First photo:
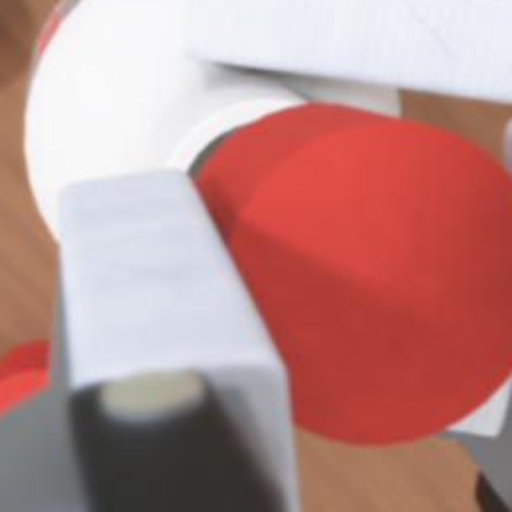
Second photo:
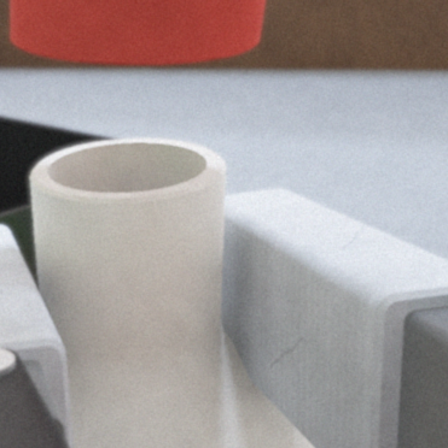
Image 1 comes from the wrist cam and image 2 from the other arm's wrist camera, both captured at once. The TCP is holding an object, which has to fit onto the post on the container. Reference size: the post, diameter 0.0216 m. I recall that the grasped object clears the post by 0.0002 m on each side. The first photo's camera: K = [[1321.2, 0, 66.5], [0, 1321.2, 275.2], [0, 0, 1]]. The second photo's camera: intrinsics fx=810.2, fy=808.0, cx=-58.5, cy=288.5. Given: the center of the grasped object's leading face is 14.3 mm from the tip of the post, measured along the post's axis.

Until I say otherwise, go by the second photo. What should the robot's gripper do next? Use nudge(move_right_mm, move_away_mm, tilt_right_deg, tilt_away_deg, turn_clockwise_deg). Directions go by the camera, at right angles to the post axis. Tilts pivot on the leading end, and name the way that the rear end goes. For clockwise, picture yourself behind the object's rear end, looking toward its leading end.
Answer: nudge(-0.9, 1.9, -5, 1, 0)
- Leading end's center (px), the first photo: (314, 240)
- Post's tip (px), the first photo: (264, 206)
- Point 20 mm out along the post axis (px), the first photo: (303, 258)
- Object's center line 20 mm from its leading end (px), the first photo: (381, 285)
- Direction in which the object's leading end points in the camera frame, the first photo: [-0.07, -0.20, 0.98]
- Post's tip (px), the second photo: (125, 165)
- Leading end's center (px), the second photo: (131, 38)
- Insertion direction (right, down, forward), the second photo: [0.12, 0.89, 0.44]
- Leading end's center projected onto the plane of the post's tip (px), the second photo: (133, 170)
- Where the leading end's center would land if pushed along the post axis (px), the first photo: (285, 205)
